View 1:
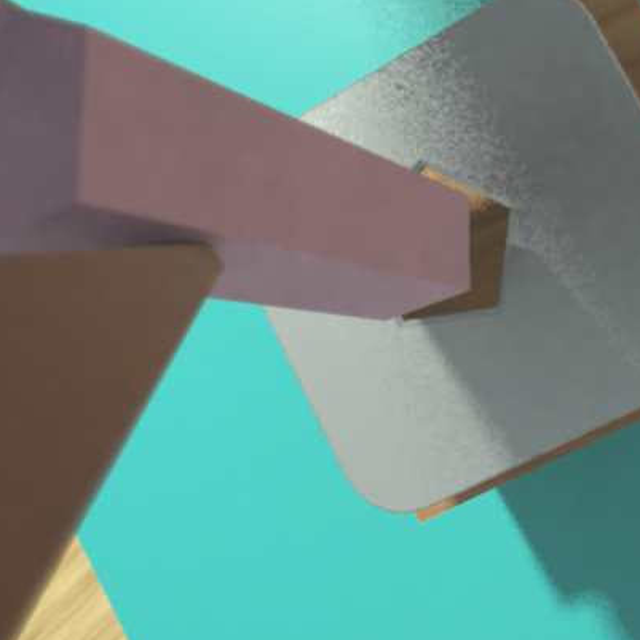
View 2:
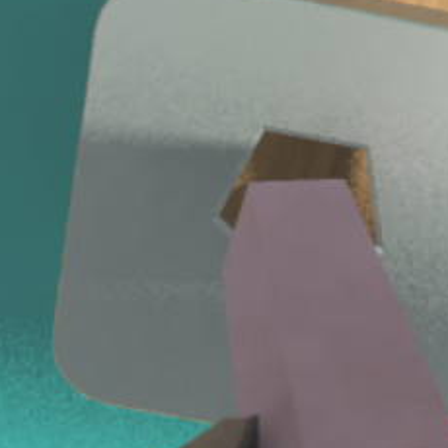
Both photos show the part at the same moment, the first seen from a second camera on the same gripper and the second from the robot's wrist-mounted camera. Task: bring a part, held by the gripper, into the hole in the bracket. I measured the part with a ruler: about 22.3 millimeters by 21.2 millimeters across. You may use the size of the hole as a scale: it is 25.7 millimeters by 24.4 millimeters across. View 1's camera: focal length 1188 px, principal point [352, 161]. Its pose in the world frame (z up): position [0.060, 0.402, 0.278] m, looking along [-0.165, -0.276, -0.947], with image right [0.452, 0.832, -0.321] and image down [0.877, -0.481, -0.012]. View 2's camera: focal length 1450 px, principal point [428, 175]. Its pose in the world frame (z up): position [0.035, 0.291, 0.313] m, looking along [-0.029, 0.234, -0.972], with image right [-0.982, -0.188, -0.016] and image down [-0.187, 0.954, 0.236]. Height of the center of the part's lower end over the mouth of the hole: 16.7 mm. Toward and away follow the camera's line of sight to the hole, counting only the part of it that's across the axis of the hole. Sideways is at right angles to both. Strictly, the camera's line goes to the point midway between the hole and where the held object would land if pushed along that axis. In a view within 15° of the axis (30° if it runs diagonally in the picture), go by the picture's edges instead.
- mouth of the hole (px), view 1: [436, 248]
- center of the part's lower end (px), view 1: [408, 244]
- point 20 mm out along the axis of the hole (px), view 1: [401, 255]
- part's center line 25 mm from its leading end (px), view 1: [337, 224]
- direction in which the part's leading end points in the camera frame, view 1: [0.41, 0.17, 0.90]
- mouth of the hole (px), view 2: [301, 207]
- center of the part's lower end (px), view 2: [298, 243]
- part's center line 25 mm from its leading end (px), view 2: [314, 300]
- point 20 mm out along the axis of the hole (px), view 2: [288, 243]
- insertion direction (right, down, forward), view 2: [0.02, -0.24, 0.97]
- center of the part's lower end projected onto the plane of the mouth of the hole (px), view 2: [309, 213]
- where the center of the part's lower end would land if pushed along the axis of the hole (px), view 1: [437, 239]

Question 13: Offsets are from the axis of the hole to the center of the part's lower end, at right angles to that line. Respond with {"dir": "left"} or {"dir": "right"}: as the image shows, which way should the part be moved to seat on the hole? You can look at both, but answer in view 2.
{"dir": "left"}

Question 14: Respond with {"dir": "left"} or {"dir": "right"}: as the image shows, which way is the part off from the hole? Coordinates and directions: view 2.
{"dir": "right"}

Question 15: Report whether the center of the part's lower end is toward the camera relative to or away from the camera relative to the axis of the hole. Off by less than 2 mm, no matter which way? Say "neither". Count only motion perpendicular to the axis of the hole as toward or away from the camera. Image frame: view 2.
neither

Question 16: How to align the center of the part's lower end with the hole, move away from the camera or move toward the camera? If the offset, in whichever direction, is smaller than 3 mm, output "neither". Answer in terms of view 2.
neither

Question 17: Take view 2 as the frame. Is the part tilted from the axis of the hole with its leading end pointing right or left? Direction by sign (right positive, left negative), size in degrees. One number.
-10

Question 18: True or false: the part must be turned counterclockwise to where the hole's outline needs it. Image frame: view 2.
False

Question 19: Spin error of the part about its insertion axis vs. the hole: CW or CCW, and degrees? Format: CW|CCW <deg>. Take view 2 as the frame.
CCW 10
